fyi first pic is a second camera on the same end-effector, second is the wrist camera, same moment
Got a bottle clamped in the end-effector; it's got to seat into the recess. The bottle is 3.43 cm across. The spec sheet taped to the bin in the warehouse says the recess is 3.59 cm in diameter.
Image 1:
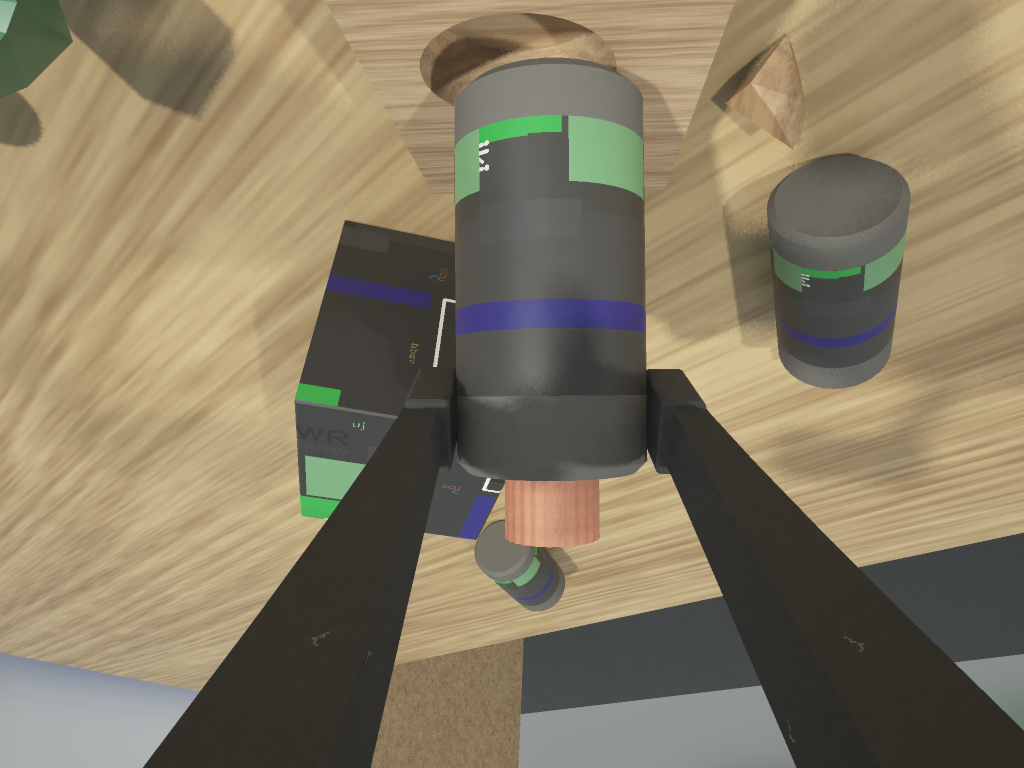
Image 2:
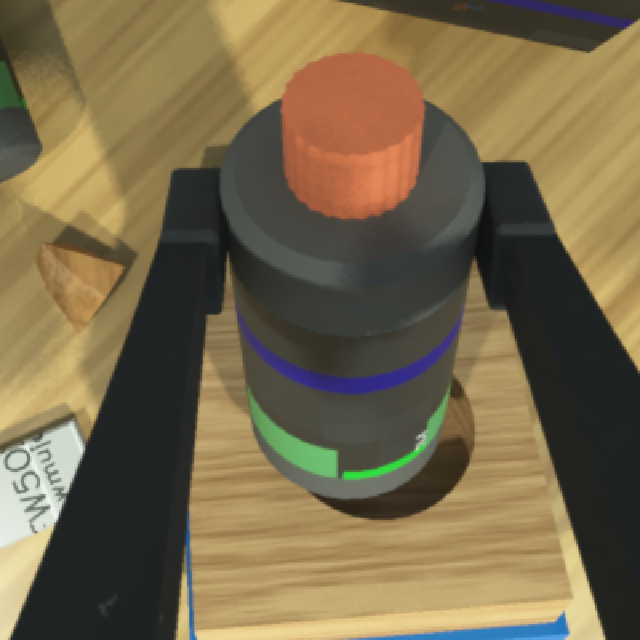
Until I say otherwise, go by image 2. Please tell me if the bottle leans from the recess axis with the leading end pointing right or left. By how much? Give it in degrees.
right, 1°

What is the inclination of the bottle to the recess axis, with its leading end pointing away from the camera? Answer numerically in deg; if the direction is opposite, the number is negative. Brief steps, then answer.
If it were straight, the bottle would be seen about 23° from end-on
It's seen about 27° from end-on
Its rear end leans 27 - 23 = 4° away from the camera, so its leading end points towards the camera
Final answer: -4
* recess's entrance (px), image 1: x=517, y=73
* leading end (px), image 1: x=547, y=98
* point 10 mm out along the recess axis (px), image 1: x=517, y=125
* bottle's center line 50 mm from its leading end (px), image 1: x=550, y=370
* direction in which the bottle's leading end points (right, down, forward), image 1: [-0.01, -1.00, 0.02]
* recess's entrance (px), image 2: x=375, y=422
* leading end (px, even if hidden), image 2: x=345, y=412
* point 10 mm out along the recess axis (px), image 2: x=378, y=400
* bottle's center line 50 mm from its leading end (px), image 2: x=349, y=249
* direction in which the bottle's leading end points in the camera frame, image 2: [0.07, 0.62, 0.78]
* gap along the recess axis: 4.6 mm
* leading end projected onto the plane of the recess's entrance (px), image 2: x=345, y=422
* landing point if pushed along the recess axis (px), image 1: x=548, y=74

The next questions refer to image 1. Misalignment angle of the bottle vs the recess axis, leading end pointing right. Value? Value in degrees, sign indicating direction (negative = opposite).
-1

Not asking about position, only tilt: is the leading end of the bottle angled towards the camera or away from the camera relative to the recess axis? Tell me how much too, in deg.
towards, 4°
